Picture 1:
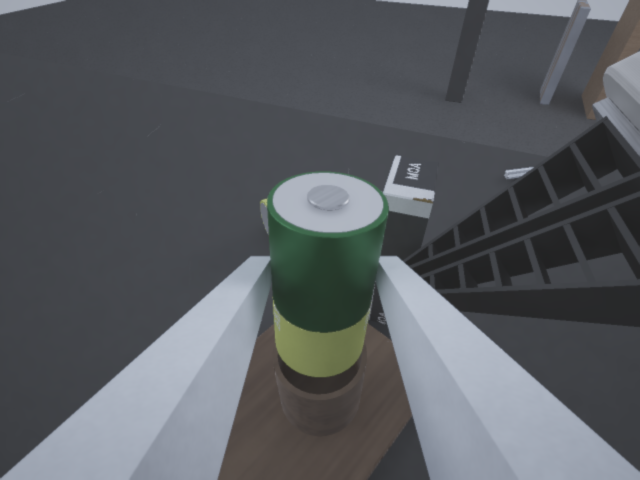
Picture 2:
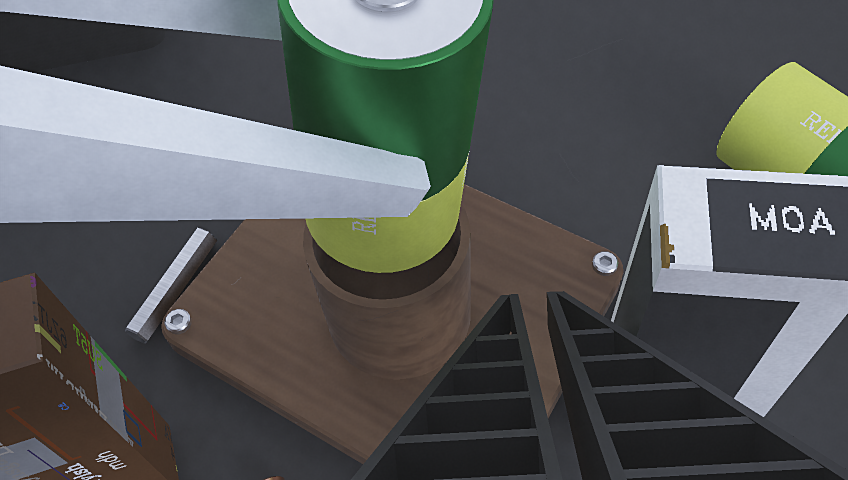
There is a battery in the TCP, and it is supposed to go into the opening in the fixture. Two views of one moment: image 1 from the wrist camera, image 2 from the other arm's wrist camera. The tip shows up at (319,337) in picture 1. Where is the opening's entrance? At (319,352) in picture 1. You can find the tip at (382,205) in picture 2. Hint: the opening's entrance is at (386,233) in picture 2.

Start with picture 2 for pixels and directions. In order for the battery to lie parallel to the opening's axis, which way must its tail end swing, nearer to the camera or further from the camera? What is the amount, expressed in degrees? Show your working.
If it were straight, the battery would be seen about 35° from end-on
It's seen about 33° from end-on
Its tail end leans 35 - 33 = 2° nearer to the camera, so its tip points further from the camera
=> 2° further
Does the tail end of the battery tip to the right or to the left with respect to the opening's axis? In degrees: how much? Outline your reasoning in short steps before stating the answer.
Tip at (382,205)
50 mm back along its center line: (385,37)
If it were straight, that would be at (353,31)
The difference has a component of 30.2 px to the right
At about 6.14 px/mm, that's 30.2 / 6.14 = 4.9 mm
Its tail end leans asin(4.9 / 50) = 6° that way, so its tip points to the left
=> 6° right
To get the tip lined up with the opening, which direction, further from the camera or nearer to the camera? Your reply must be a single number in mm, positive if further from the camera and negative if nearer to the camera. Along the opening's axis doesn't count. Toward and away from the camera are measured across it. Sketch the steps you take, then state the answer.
Picture 2: tip at (382,205), opening at (386,233)
Picture 1: tip at (319,337), opening at (319,352)
Let g be the gap along the axis, d the offset away from picture 2's camera, and s the offset to the right in picture 2
s ≈ 0.1 mm
In picture 2 it looks 6.0 mm out along the axis: 0.55 g + 0.84 d = 6.0
In picture 1 it looks 0.0 mm across the axis (right is positive): -1.0 d + 0.06 s = 0.0
Solving: g = 10.9 mm, d = 0.0 mm
=> 0.0
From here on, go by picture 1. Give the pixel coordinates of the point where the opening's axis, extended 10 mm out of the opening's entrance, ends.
(319,338)
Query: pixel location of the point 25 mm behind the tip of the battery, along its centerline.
(322,291)
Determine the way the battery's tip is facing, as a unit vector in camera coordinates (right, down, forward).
[-0.05, 0.79, 0.62]
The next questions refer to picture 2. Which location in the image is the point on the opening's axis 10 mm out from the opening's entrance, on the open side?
(382,208)
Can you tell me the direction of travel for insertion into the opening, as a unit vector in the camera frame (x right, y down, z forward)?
[0.05, 0.53, 0.84]
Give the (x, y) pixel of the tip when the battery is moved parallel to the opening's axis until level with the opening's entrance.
(386,233)
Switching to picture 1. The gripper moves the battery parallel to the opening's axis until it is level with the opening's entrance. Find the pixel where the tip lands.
(319,351)
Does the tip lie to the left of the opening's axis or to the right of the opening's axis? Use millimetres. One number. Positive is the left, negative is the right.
0.0
